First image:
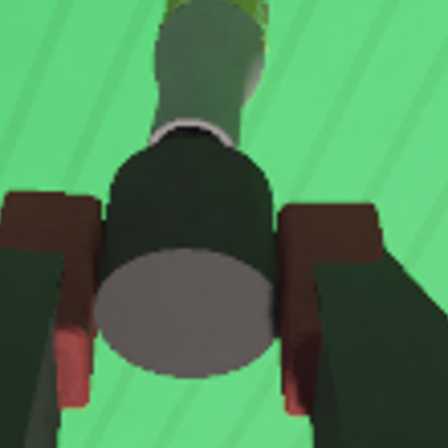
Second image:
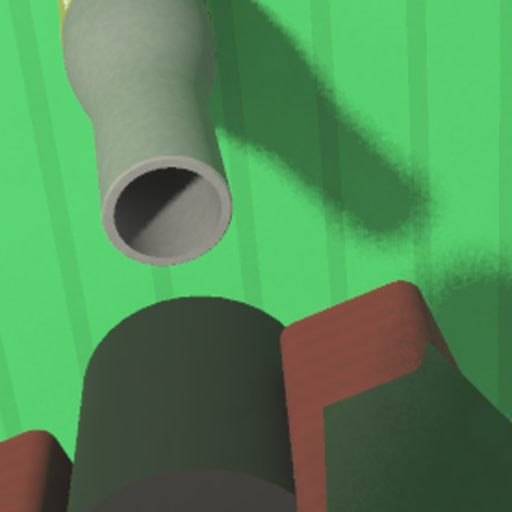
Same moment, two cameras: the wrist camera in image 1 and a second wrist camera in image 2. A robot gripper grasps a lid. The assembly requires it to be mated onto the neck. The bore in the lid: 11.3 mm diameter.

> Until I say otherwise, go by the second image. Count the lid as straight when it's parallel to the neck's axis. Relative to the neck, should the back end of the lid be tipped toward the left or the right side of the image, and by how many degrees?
Toward the right side, 6 degrees
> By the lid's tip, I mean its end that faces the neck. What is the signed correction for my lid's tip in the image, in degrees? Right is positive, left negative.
-6°
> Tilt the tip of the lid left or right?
Left
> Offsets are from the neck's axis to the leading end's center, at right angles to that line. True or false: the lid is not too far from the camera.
False
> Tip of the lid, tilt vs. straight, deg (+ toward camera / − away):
-5°
